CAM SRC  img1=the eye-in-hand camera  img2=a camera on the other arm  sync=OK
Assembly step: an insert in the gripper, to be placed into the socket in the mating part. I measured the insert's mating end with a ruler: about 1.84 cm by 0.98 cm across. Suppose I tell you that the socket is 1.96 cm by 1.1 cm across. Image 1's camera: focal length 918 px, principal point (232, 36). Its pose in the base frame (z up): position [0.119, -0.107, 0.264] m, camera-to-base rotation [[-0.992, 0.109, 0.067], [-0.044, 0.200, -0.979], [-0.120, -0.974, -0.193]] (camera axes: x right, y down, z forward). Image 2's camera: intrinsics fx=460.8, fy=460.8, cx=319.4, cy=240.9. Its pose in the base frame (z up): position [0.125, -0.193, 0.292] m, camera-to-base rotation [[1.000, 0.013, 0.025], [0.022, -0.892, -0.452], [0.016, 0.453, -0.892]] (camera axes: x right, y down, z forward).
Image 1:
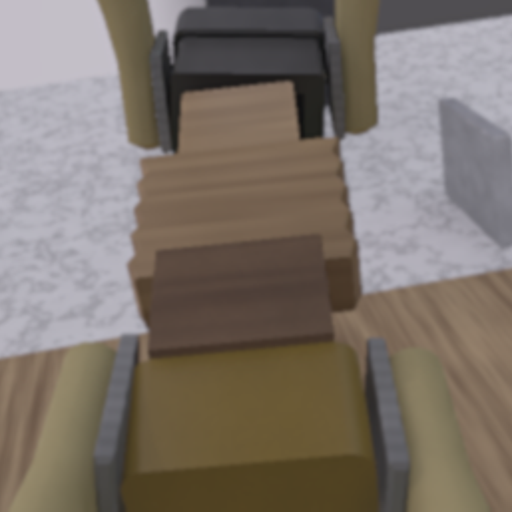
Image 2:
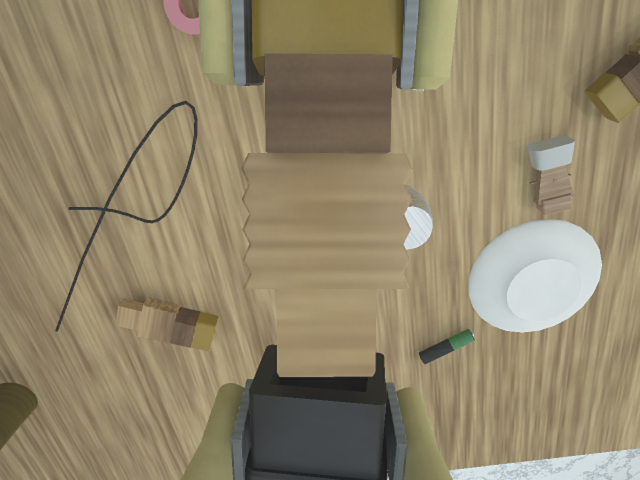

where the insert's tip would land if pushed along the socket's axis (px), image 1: (240, 100)
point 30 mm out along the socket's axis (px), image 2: (324, 235)

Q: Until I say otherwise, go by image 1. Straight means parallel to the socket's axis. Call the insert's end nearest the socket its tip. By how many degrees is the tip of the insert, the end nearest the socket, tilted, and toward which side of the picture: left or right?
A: 2° to the left

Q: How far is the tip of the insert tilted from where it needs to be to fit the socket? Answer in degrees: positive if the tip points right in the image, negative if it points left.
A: -2°
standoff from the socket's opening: 4 mm

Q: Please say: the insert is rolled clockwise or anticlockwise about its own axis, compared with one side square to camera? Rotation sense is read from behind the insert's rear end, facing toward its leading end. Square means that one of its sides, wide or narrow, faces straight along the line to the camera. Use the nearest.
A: anticlockwise

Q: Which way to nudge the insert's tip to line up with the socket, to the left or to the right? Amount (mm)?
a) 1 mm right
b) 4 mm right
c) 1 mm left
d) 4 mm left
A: a
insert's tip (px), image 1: (240, 110)
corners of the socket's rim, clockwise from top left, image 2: (279, 353), (368, 360), (367, 392), (269, 384)
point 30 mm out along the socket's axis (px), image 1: (245, 209)

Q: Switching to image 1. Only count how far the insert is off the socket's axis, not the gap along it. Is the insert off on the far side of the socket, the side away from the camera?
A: No

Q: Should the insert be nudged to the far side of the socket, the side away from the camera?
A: Yes

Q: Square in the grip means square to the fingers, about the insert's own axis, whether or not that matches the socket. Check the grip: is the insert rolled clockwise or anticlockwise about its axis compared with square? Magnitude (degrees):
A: anticlockwise, 7°
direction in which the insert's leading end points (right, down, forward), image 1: [-0.01, -0.51, 0.86]
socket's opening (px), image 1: (248, 121)

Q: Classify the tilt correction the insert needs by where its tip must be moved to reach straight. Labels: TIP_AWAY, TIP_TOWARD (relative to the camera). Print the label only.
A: TIP_AWAY

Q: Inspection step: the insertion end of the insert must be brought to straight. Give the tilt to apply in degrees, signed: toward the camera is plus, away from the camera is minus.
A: -11°
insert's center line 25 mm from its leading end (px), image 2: (326, 241)
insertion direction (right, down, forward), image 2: [-0.02, 0.95, 0.32]
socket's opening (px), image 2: (320, 371)
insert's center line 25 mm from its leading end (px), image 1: (243, 209)
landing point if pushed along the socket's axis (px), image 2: (325, 383)
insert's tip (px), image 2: (325, 366)

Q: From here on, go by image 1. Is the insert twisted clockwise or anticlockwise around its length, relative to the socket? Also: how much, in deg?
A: anticlockwise, 7°
